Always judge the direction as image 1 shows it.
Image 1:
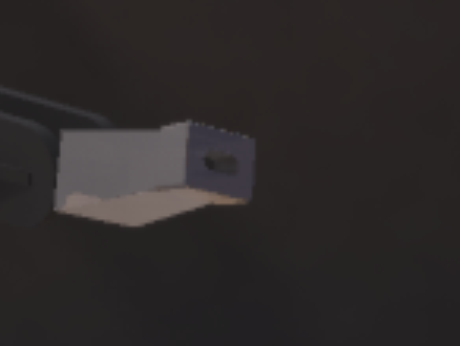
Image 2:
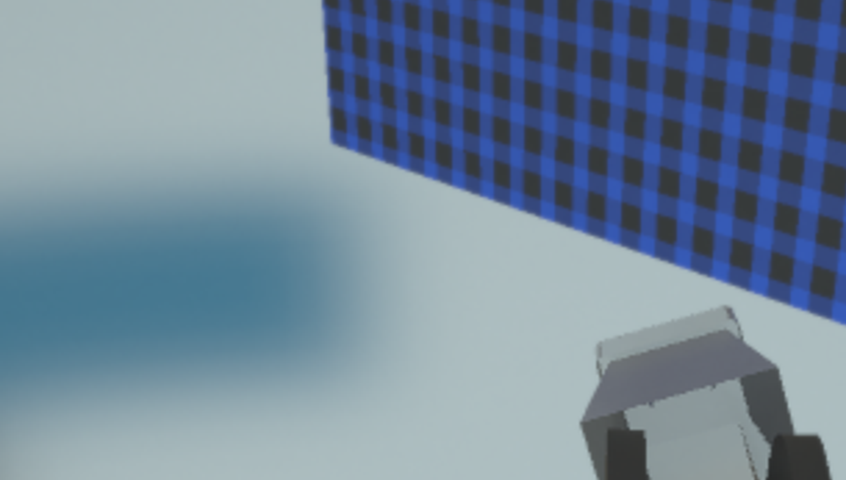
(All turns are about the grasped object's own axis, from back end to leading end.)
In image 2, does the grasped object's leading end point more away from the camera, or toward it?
away

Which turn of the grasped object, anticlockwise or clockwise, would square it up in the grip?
anticlockwise
